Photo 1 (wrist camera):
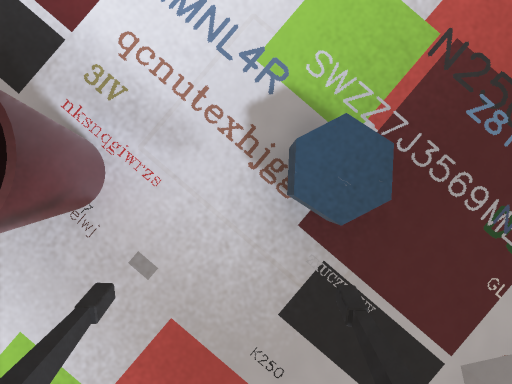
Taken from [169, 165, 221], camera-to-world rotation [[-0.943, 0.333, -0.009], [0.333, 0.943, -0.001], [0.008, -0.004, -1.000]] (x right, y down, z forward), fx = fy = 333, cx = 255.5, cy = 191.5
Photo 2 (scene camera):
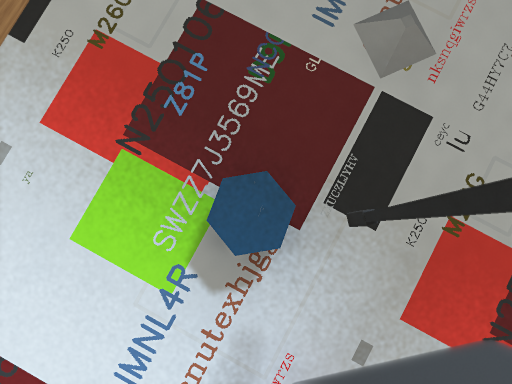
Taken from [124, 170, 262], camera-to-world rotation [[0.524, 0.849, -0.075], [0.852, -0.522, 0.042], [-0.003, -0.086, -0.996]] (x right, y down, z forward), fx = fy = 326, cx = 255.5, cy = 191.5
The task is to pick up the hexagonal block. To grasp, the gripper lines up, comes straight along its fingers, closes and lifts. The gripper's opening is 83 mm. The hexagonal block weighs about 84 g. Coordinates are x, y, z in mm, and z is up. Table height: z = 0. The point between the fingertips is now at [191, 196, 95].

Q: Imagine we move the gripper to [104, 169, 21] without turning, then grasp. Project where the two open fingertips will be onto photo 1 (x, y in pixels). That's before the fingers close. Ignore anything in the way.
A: [288, 163] and [426, 165]

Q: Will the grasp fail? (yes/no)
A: no
